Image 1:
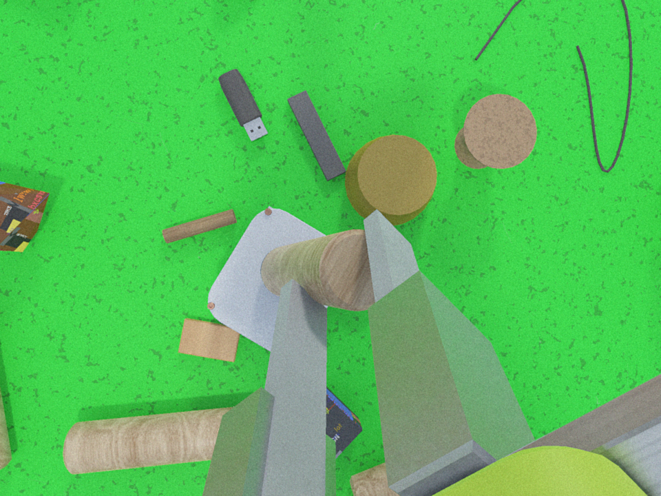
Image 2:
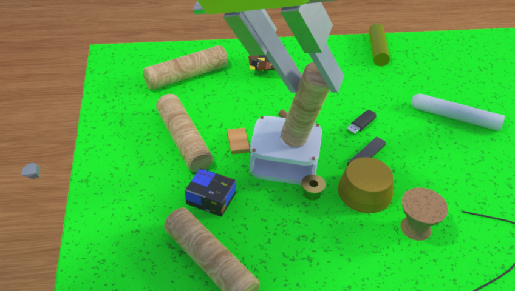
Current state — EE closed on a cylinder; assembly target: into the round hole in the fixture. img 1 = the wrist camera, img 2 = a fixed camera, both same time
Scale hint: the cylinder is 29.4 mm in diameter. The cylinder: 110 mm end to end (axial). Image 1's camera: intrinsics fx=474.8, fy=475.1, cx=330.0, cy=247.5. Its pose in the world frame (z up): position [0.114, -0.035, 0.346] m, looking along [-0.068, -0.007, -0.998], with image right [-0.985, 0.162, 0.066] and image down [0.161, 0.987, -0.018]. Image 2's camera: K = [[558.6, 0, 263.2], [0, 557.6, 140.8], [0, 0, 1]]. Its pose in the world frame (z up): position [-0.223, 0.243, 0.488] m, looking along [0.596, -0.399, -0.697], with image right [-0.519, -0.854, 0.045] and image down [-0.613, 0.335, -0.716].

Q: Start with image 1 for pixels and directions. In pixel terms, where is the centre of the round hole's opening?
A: (285, 271)
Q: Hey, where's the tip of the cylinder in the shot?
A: (285, 271)
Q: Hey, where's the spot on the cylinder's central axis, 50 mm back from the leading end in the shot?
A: (311, 271)
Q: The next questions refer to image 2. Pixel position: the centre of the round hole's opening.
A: (293, 138)
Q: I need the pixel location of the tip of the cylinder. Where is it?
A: (293, 136)
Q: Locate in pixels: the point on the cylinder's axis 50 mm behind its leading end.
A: (304, 110)
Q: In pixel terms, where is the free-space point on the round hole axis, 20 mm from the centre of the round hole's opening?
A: (294, 125)
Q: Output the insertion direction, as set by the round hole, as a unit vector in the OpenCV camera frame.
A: [-0.04, 0.72, 0.70]
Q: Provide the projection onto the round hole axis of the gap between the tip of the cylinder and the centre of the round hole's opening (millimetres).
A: 3.5 mm
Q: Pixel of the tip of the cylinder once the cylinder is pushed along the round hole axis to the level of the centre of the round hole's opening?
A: (293, 138)
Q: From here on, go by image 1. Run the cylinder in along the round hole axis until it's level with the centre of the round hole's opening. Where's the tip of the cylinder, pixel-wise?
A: (285, 271)
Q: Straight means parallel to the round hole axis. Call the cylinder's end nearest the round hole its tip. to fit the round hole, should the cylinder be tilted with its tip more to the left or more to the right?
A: right
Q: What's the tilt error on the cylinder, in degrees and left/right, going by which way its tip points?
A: 15.4° left
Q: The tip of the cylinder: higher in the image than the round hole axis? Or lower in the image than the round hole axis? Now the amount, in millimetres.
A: Higher, 0.1 mm
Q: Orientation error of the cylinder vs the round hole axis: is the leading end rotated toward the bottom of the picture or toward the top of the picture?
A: Down
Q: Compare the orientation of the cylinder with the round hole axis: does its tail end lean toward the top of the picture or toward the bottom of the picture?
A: Up
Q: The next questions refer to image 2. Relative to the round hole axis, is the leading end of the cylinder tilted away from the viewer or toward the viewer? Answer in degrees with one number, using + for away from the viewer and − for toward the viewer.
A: 12.7
